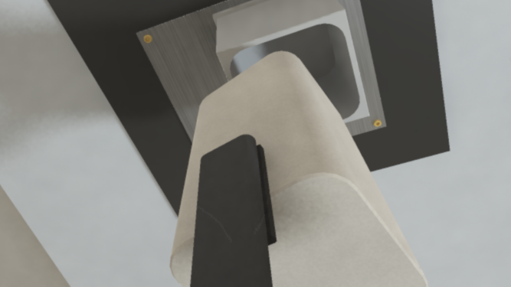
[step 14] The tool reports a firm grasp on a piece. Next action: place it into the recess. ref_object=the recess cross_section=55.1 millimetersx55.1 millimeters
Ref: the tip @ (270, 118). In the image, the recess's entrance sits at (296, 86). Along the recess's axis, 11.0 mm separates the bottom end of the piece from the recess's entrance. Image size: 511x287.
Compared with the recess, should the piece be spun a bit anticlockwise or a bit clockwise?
clockwise
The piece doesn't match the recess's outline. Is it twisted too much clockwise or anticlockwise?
anticlockwise
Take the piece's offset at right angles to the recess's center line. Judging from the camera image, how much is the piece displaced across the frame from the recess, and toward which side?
15.8 mm toward the left
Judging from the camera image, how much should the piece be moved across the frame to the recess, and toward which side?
15.8 mm toward the right
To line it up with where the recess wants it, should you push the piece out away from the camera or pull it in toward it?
Pull in
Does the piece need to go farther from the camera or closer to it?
Closer to the camera, by 6.8 mm.
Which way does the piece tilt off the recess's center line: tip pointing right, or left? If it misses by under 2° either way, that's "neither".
neither
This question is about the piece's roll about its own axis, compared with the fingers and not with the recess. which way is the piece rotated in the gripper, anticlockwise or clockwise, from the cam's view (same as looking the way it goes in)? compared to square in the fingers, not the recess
anticlockwise
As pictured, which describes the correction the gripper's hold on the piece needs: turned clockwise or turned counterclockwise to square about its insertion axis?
It needs to be turned clockwise.
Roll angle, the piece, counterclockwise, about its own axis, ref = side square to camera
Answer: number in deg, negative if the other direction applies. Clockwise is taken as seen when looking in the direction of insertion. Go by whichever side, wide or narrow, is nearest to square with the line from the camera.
26
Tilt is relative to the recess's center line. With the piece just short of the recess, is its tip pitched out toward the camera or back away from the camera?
Back away from the camera
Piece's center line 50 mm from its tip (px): (283, 189)
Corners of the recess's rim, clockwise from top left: (223, 56), (340, 16), (363, 113), (259, 144)
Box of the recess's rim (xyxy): [223, 16, 363, 144]
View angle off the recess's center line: 32°
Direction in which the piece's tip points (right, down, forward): [0.04, -0.37, 0.93]
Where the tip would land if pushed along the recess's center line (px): (268, 105)
